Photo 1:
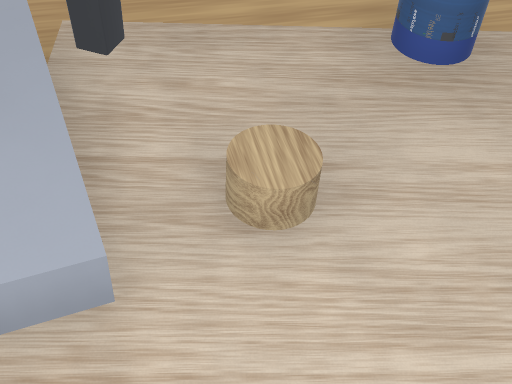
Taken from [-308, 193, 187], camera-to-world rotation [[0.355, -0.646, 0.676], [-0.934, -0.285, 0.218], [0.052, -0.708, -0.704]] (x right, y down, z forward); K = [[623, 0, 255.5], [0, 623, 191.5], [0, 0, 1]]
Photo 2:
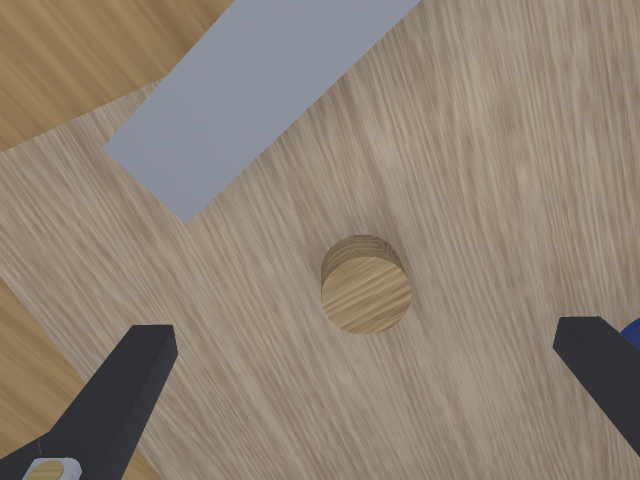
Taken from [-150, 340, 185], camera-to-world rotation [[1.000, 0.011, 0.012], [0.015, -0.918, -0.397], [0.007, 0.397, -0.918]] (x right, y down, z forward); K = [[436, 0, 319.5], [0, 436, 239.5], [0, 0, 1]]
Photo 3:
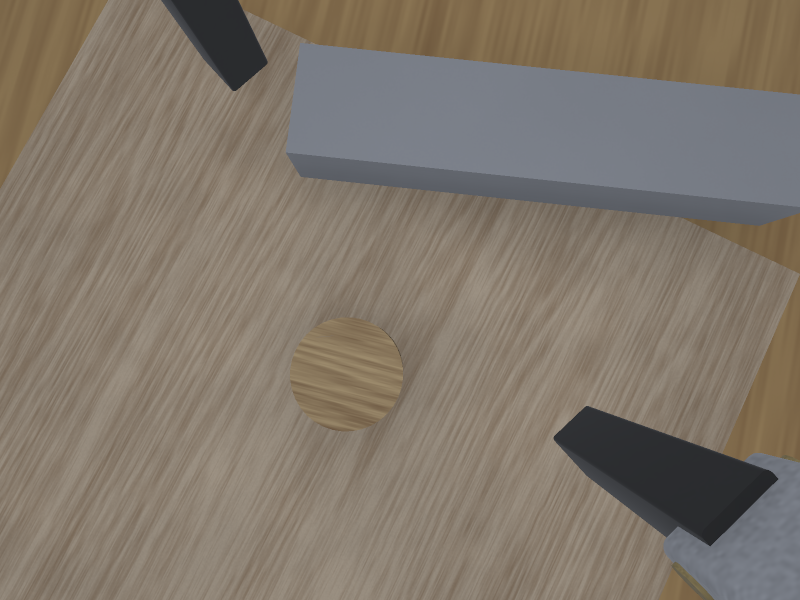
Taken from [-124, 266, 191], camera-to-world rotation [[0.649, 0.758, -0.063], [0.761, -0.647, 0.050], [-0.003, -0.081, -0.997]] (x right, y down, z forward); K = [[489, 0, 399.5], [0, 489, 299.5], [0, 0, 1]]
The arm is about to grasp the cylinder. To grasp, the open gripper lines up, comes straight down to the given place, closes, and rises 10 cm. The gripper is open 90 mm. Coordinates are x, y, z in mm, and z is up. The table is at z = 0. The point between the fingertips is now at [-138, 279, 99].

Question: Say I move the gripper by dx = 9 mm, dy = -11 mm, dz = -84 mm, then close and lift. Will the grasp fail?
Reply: Yes

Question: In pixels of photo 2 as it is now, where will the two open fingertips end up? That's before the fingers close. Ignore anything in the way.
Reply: [257, 240] and [470, 236]

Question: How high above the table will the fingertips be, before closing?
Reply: 15 mm

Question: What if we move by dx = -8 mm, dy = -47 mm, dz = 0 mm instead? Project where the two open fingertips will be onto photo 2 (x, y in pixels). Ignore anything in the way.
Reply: [168, 479] and [489, 473]

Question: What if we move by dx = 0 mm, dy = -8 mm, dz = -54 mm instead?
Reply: [223, 267] and [474, 262]

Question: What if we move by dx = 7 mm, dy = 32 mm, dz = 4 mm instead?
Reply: [187, 222] and [639, 213]

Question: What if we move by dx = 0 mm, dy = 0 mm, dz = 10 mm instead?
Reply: [161, 369] and [579, 361]

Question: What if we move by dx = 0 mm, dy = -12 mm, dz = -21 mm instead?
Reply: [201, 331] and [510, 325]

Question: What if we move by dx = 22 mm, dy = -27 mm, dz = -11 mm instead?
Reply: [274, 395] and [589, 389]
